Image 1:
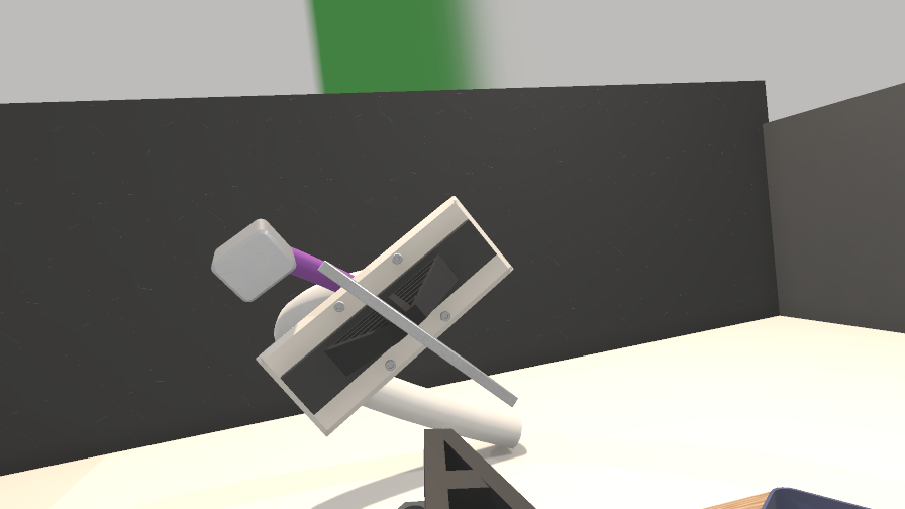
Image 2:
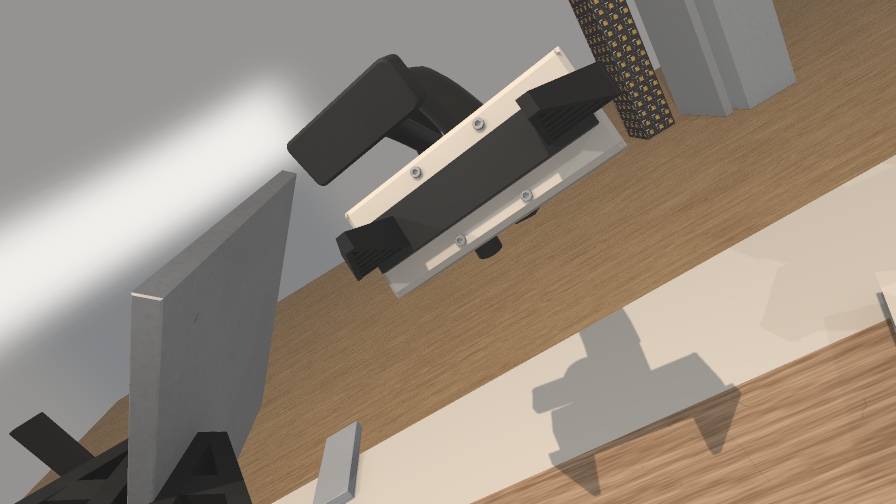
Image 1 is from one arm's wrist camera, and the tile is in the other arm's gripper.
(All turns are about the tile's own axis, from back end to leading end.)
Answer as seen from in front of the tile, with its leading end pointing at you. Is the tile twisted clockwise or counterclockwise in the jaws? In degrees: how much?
counterclockwise, 13.8°
